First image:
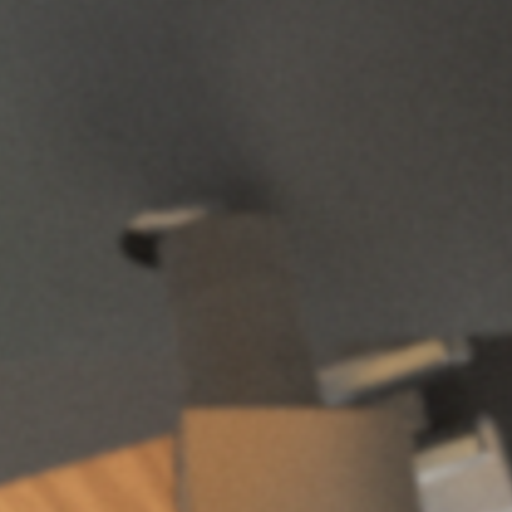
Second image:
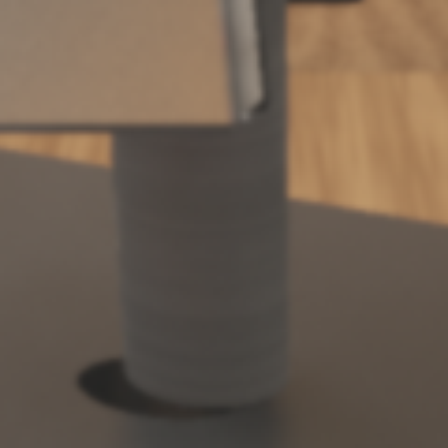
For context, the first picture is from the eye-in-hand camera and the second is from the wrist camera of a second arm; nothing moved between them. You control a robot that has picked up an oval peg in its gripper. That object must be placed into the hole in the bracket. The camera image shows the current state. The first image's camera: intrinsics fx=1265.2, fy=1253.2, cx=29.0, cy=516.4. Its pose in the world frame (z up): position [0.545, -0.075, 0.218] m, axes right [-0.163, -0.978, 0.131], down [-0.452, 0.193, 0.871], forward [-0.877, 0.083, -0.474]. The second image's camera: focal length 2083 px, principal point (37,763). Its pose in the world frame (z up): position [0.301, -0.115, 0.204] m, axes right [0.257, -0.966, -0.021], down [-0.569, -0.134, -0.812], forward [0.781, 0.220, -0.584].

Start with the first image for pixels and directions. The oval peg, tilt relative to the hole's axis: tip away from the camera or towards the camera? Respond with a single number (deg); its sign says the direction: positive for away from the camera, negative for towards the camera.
-8
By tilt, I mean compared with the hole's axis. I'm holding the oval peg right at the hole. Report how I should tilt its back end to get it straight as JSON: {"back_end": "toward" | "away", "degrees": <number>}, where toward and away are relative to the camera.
{"back_end": "toward", "degrees": 8}
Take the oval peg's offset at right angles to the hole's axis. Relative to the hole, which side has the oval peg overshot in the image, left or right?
Right
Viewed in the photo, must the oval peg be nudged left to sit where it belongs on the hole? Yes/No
Yes
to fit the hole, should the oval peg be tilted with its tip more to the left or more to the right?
left
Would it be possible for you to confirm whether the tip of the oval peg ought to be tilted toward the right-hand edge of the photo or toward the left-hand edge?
It ought to be tilted toward the left-hand edge.
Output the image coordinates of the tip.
(219,232)
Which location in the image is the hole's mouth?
(185,237)
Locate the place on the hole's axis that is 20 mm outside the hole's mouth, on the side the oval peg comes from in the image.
(225,399)
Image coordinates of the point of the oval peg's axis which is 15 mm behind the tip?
(247,364)
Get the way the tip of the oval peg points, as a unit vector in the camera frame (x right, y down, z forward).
[-0.12, -0.93, 0.34]
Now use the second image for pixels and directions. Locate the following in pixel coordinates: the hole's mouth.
(161,386)
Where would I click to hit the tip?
(206,379)
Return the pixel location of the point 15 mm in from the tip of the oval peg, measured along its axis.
(200,199)
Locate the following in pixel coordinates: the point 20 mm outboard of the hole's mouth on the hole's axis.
(165,126)
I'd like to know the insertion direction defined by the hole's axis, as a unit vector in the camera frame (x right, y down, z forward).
[0.02, 0.81, 0.58]
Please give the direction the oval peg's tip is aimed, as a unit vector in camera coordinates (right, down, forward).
[0.08, 0.73, 0.68]
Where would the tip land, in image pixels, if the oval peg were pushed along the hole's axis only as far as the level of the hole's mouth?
(206,388)
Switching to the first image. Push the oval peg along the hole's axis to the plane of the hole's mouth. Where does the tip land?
(218,227)
